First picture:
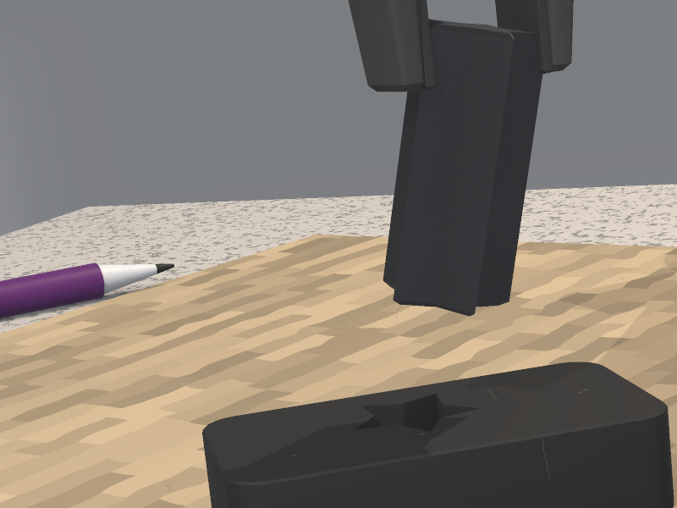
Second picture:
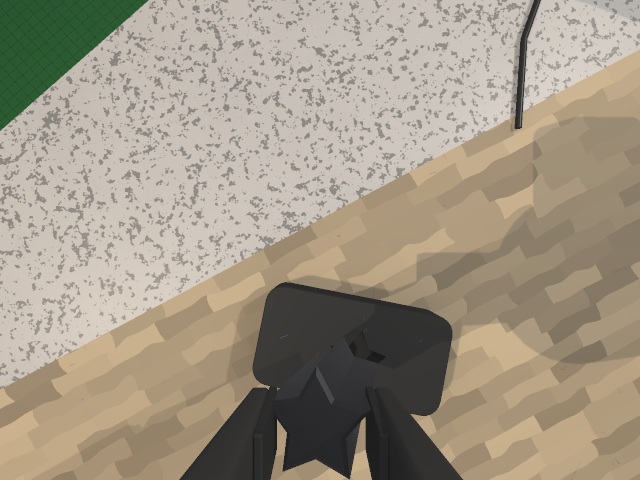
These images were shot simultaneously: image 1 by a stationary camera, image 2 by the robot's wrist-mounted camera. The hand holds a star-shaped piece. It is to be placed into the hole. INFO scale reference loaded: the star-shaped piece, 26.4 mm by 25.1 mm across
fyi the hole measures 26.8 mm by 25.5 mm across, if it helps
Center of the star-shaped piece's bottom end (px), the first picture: (441, 300)
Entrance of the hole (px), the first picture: (412, 413)
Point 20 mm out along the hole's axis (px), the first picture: (402, 318)
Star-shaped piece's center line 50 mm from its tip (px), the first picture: (475, 53)
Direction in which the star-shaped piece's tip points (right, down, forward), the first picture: [-0.12, 0.97, 0.21]
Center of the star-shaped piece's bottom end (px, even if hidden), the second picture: (343, 371)
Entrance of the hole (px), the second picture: (356, 360)
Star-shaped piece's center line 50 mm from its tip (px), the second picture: (319, 418)
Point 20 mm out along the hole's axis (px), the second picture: (361, 376)
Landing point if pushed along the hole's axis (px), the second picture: (339, 354)
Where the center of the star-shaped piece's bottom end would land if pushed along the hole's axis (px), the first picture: (451, 408)
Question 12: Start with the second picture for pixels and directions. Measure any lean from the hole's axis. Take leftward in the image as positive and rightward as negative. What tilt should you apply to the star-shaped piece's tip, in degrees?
9°
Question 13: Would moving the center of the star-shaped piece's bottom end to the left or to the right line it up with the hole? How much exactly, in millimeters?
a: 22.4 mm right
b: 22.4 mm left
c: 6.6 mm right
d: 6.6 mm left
c
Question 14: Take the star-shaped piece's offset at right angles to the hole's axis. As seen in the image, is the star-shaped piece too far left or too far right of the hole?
Too far left
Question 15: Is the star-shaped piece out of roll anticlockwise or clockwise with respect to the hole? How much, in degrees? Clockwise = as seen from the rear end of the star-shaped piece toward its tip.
Anticlockwise, 11°
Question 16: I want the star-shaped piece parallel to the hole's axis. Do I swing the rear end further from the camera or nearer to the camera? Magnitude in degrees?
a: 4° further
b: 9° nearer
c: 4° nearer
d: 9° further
d
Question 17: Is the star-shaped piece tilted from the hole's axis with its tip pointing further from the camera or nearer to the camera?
Further
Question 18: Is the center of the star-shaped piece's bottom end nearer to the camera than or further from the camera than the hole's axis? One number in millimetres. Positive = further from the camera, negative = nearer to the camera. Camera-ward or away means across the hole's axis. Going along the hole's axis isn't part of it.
-4.9
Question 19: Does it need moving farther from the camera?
Yes.
